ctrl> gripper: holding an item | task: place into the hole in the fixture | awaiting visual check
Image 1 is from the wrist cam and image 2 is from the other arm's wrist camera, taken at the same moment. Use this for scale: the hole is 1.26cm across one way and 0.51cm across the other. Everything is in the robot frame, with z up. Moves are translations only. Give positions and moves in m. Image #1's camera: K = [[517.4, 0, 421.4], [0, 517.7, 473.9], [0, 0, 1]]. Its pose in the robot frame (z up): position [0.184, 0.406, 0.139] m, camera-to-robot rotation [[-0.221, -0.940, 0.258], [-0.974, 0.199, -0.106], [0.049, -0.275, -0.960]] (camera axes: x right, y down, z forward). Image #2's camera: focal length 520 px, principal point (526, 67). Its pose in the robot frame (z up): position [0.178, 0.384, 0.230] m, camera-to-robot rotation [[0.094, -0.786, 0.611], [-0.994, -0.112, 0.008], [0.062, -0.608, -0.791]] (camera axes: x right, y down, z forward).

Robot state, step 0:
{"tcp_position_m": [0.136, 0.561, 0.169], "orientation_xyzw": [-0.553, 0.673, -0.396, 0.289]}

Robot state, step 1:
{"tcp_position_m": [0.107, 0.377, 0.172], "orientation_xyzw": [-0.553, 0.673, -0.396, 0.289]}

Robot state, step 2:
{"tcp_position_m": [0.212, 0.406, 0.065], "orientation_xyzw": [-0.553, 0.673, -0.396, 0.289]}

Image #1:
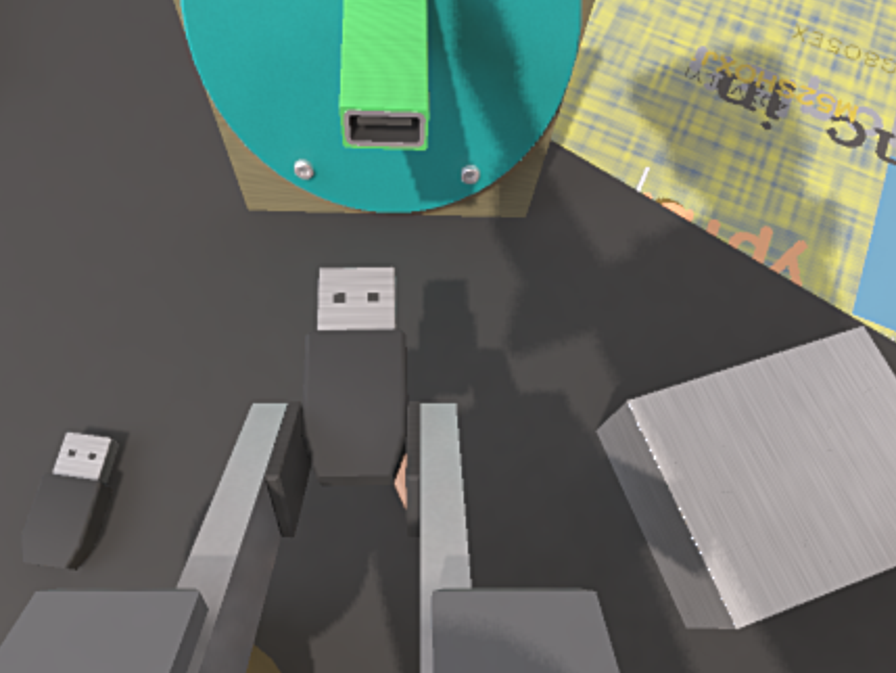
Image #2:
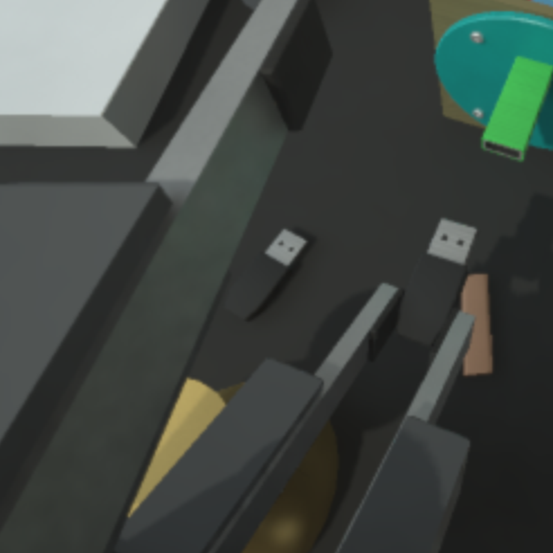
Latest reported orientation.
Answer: [-0.553, 0.673, -0.396, 0.289]

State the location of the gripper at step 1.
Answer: [0.107, 0.377, 0.172]
